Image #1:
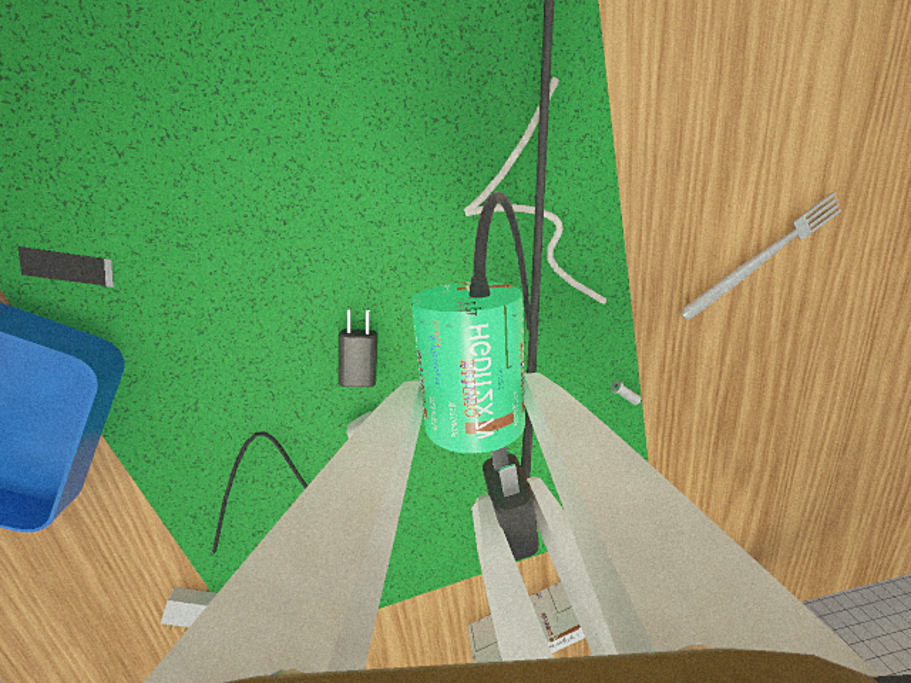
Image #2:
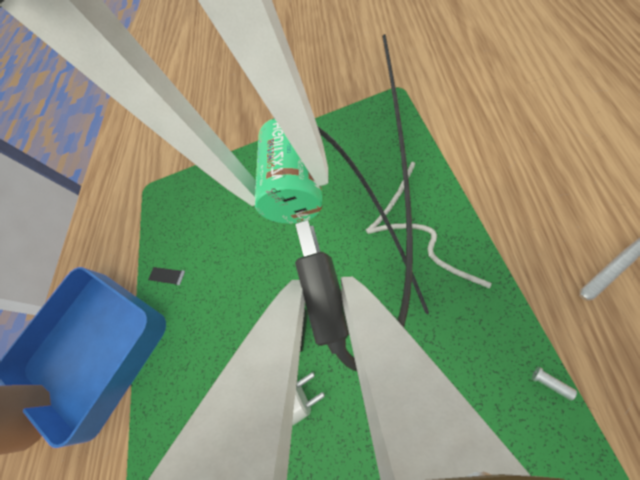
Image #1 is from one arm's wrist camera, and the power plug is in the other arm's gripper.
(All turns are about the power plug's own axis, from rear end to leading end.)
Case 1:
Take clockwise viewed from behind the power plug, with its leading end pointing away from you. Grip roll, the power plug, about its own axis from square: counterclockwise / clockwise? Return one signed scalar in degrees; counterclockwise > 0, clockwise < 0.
10

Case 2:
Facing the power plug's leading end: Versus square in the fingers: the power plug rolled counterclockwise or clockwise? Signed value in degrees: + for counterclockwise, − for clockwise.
-10

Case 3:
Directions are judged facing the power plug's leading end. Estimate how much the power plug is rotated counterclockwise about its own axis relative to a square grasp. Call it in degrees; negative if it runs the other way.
-10
